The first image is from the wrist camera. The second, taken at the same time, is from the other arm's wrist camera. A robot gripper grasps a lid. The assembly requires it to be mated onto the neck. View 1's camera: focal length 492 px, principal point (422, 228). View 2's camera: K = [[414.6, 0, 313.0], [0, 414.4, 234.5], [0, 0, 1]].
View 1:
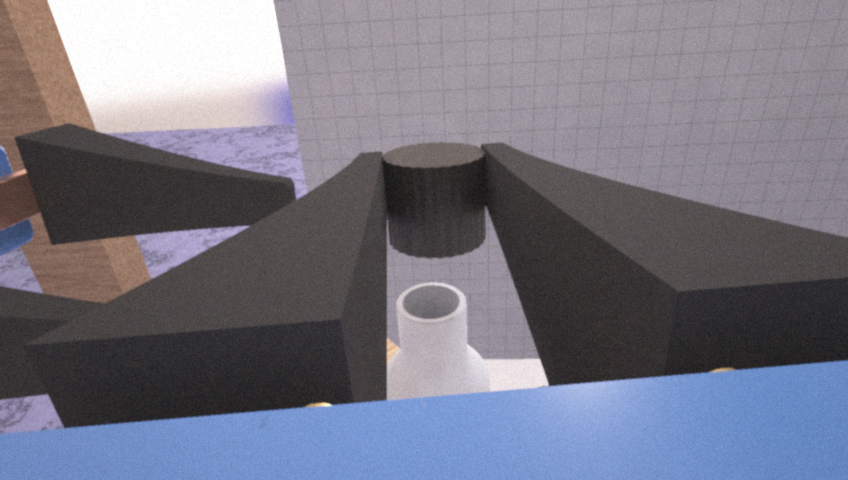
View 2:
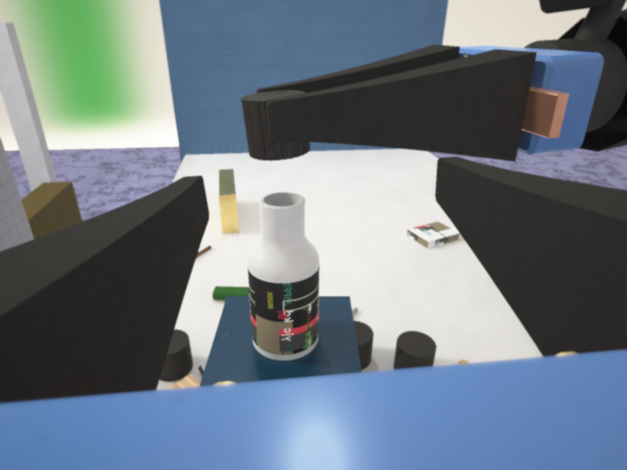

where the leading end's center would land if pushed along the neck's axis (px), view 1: (440, 300)
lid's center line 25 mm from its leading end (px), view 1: (433, 159)
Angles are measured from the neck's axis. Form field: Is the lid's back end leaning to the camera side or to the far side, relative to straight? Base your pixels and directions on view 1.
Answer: The back end leans 5° to the far side.
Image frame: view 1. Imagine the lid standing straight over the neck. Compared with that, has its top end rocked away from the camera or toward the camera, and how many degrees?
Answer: Away from the camera, 5 degrees.
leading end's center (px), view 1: (437, 237)
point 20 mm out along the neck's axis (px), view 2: (281, 161)
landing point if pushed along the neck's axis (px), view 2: (280, 197)
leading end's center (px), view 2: (279, 151)
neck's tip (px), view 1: (431, 301)
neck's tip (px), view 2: (282, 199)
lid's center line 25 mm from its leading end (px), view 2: (273, 99)
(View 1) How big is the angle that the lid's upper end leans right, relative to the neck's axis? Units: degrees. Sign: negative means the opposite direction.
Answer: 1
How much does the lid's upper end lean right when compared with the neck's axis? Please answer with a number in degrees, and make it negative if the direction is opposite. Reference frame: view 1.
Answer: 1
